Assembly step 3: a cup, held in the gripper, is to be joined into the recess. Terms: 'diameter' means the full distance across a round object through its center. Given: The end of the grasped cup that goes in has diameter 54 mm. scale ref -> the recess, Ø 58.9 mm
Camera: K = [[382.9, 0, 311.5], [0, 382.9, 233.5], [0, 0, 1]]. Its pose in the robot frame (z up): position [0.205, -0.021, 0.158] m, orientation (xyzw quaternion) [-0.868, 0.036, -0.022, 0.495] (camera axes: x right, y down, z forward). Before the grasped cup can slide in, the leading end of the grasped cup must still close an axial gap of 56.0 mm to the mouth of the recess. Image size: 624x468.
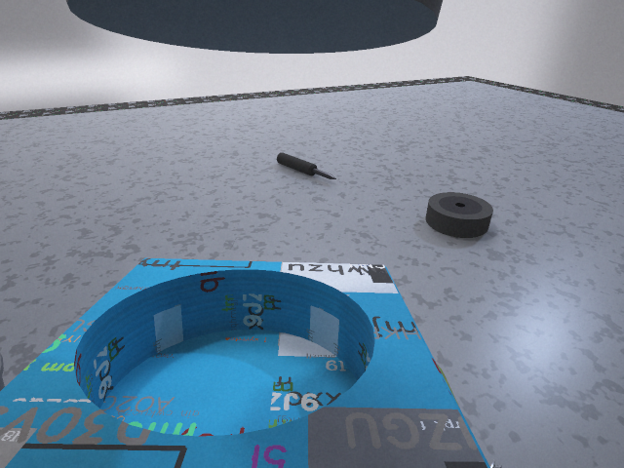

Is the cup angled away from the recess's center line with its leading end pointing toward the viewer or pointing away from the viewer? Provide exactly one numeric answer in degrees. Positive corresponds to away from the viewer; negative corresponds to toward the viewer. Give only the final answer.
0
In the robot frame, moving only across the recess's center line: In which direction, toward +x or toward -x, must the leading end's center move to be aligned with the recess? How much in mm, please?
-x, 6.0 mm
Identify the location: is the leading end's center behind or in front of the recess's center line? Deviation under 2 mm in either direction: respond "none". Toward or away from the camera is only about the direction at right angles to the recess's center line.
in front
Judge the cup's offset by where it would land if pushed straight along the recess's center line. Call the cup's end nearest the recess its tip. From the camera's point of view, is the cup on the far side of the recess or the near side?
The near side
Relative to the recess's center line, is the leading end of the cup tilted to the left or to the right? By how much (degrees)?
right, 1°
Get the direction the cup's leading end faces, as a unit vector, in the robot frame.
[-0.03, -0.22, -0.97]
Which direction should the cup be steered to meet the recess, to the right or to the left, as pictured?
It should be steered to the left.
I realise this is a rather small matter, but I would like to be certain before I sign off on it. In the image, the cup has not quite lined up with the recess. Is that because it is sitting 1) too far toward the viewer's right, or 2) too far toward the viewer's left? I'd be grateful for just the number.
1
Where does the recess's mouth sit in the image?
(235, 324)
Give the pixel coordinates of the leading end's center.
(263, 29)
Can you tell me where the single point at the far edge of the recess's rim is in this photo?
(238, 269)
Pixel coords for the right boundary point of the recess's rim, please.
(368, 317)
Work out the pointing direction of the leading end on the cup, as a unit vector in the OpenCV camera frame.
[-0.02, 0.95, 0.30]
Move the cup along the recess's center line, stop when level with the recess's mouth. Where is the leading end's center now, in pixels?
(263, 331)
